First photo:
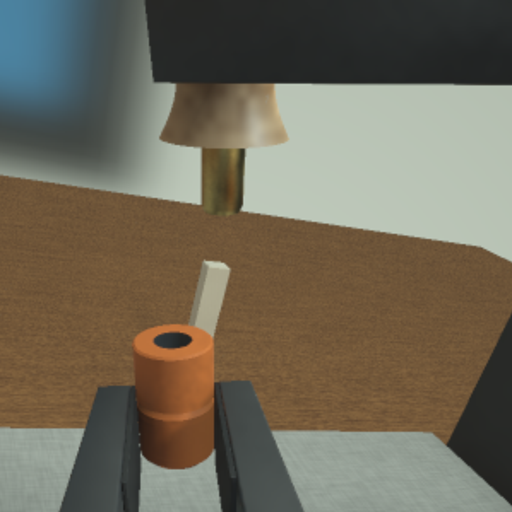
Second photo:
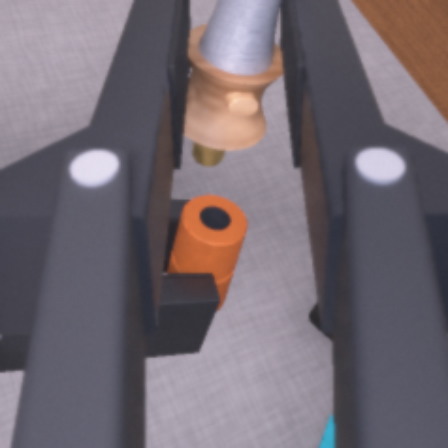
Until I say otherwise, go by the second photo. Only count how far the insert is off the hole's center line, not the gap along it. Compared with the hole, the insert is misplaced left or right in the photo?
Left
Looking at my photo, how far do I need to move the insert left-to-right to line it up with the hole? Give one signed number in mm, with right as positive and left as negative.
+4.7 mm
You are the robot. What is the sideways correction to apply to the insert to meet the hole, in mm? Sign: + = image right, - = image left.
+4.7 mm
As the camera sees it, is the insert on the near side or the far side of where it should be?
the near side
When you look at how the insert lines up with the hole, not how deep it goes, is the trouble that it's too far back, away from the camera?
No
